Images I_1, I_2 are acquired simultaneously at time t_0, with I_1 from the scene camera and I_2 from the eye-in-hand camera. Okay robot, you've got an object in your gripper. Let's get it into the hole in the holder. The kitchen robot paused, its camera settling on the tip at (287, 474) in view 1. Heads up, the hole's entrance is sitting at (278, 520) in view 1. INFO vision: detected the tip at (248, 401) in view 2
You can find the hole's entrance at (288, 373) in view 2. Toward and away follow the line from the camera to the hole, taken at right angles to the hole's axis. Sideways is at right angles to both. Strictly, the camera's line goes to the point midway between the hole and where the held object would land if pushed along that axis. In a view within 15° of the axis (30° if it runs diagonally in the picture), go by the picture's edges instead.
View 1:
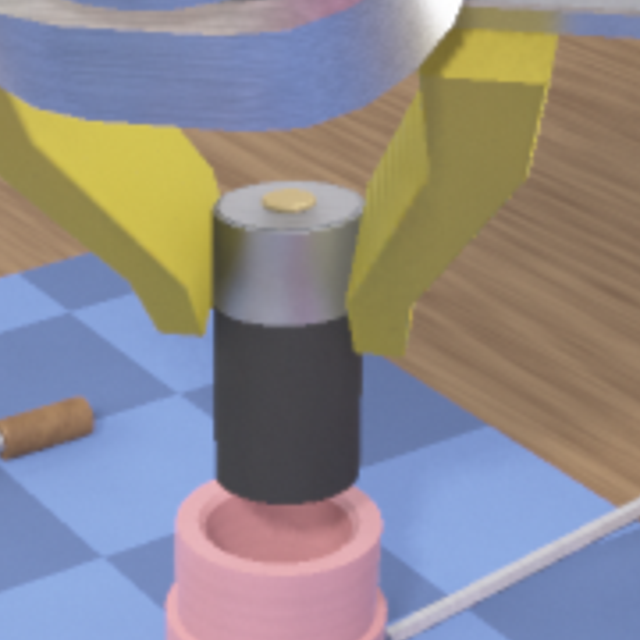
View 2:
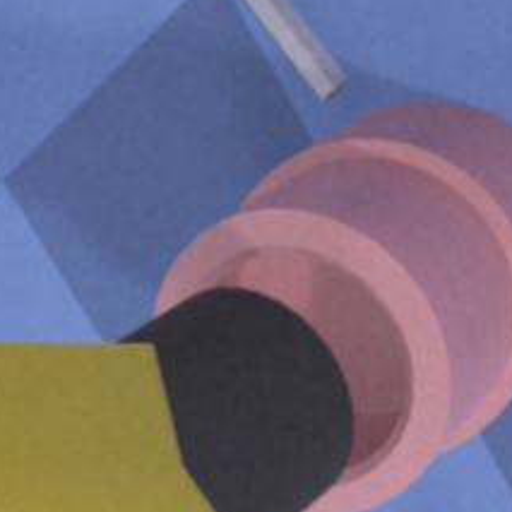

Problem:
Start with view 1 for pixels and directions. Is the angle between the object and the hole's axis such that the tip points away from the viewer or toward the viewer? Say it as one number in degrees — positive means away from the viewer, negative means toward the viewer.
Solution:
-5
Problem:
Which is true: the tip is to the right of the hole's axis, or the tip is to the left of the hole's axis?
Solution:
right
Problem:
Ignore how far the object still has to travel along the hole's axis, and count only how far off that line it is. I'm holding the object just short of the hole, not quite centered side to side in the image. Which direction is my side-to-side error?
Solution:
Rightward.
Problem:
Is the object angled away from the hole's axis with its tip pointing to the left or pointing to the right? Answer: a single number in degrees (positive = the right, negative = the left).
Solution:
2
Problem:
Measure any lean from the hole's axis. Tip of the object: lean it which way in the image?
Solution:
Left
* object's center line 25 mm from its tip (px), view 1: (287, 344)
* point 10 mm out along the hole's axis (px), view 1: (280, 472)
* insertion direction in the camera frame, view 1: [0.05, 0.79, 0.61]
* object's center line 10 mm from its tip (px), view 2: (193, 441)
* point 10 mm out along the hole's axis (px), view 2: (244, 409)
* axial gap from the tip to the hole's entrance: 10.0 mm
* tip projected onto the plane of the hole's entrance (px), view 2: (293, 364)
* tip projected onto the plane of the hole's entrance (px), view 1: (285, 521)
